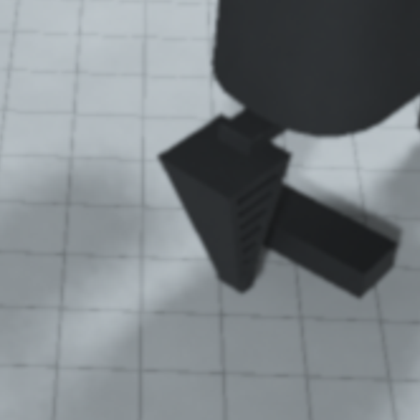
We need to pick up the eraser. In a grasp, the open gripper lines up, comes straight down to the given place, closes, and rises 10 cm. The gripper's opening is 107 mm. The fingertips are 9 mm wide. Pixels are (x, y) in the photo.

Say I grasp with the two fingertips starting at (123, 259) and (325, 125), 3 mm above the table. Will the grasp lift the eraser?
No.
